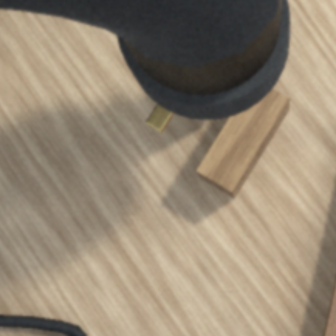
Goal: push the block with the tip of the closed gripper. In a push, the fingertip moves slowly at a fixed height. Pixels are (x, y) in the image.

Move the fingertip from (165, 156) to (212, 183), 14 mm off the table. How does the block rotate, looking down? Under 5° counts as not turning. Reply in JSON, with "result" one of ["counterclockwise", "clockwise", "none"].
{"result": "counterclockwise"}
